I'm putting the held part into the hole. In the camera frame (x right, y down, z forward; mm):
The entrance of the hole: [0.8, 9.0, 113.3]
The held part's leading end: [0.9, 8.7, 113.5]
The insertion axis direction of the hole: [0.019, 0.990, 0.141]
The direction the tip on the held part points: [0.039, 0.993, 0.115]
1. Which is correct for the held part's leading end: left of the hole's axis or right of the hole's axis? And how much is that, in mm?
0.0 mm
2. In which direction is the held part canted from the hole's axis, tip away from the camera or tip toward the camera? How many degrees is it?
Toward, 2 degrees
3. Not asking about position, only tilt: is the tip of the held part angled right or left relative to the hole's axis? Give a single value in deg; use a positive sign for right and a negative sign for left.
1
